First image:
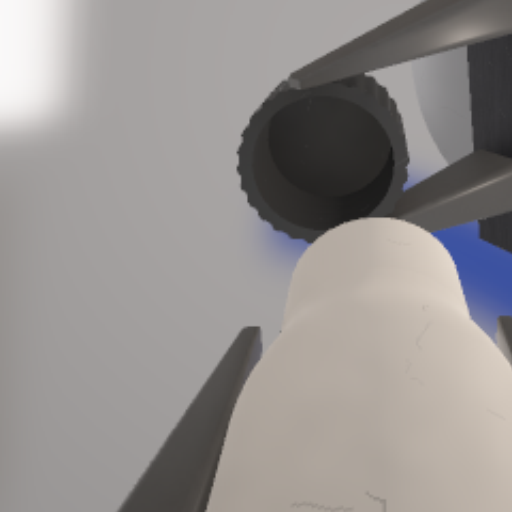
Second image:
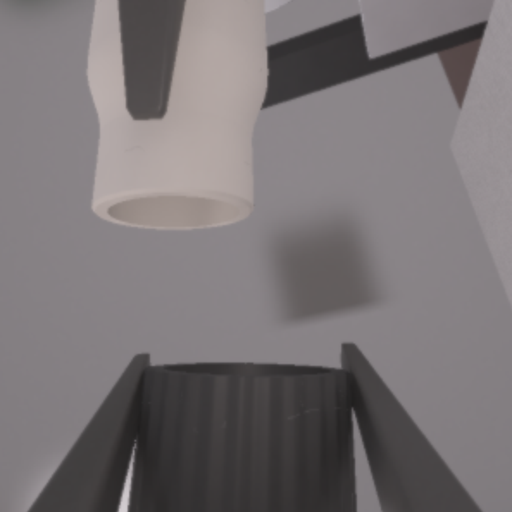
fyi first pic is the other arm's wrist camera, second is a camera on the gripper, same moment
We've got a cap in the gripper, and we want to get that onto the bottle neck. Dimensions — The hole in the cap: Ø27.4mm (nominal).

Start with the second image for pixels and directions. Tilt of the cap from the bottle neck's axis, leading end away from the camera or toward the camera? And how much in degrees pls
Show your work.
Leading end at [248, 368]
10 mm back along its center line: [245, 440]
If it were straight, that would be at [250, 439]
The difference has a component of 0.2 px toward the camera
At about 1.57 px/mm, that's 0.2 / 1.57 = 0.1 mm
Its tail end leans asin(0.1 / 10) = 1° that way, so its leading end points away from the camera
=> Away, 1 degree

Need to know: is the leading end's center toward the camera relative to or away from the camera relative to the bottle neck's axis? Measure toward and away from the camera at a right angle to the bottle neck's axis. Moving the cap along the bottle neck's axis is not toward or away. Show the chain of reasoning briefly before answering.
The second image: leading end at [248, 368], bottle neck at [175, 213]
The first image: leading end at [323, 164], bottle neck at [375, 291]
Let g be the gap along the axis, d the offset away from the second image's camera, and s the offset to the right in the second image
s ≈ 12.2 mm
In the second image it looks 25.3 mm out along the axis: 0.97 g + 0.24 d - 0.02 s = 25.3
In the first image it looks -8.8 mm across the axis (right is positive): -0.99 d - 0.14 s = -8.8
Solving: g = 24.6 mm, d = 7.2 mm
=> Away

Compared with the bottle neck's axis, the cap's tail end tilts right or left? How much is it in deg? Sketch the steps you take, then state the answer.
Leading end at [248, 368]
10 mm back along its center line: [245, 440]
If it were straight, that would be at [250, 439]
The difference has a component of 4.3 px left
At about 6.41 px/mm, that's 4.3 / 6.41 = 0.7 mm
Its tail end leans asin(0.7 / 10) = 4° that way, so its leading end points right
=> Left, 4 degrees
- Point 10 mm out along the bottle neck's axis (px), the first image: [373, 255]
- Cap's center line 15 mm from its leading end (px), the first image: [329, 140]
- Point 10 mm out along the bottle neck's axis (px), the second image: [173, 275]
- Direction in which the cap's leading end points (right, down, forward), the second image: [0.02, -0.92, 0.40]
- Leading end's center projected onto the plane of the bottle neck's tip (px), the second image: [245, 222]
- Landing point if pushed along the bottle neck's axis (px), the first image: [313, 231]
